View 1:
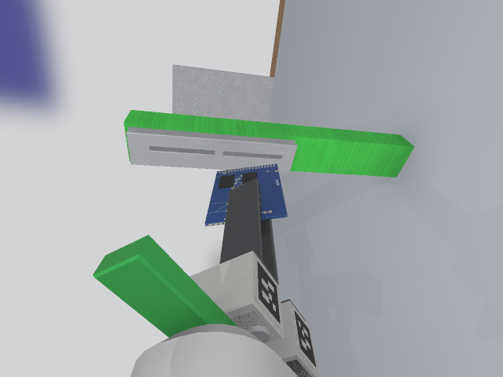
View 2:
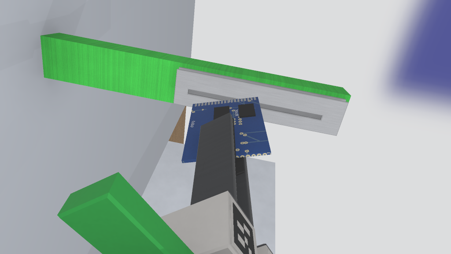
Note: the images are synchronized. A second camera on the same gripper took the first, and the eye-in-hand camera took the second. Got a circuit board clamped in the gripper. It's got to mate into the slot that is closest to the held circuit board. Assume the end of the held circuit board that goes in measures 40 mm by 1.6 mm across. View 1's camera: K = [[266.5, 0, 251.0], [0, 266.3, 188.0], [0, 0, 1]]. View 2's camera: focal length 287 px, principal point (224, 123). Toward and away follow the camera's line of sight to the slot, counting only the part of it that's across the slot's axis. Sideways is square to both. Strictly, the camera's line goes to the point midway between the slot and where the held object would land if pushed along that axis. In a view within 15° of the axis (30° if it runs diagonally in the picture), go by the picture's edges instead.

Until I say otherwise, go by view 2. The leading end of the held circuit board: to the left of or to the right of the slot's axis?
Right
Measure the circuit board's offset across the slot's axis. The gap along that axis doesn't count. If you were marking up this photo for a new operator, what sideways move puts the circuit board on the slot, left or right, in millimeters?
Left, 4.8 mm
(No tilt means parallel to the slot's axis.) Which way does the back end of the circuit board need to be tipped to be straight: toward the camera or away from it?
The back end needs to be tipped toward the camera.
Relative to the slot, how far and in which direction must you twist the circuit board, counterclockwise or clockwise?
Twist it 16° clockwise.
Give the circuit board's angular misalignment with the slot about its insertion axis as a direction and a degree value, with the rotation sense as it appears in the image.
anticlockwise 16 deg
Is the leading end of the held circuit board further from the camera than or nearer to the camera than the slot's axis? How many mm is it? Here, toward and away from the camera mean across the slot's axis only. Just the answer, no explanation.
3.6 mm nearer
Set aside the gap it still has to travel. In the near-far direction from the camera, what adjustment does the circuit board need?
Move it farther from the camera.
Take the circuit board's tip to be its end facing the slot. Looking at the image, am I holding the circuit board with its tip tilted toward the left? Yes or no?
Yes
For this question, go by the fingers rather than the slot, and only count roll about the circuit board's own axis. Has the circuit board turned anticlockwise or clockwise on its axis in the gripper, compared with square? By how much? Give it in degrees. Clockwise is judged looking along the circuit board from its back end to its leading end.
21° clockwise
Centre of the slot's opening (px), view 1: (253, 155)
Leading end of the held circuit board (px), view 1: (247, 168)
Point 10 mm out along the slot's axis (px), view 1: (255, 163)
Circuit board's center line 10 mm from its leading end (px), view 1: (246, 175)
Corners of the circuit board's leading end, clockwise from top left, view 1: (217, 171), (276, 163), (277, 165), (217, 173)
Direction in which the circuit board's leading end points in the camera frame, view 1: [0.00, -0.51, 0.86]
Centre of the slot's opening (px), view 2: (218, 97)
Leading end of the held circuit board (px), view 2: (225, 101)
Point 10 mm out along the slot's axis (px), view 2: (216, 102)
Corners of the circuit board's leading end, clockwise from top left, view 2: (193, 103), (257, 96), (257, 99), (193, 106)
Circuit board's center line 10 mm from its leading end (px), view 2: (225, 109)
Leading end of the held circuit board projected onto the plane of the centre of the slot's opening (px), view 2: (227, 95)
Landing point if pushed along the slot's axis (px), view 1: (245, 158)
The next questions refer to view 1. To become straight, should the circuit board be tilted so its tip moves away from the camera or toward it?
It should be tilted so its tip moves toward the camera.
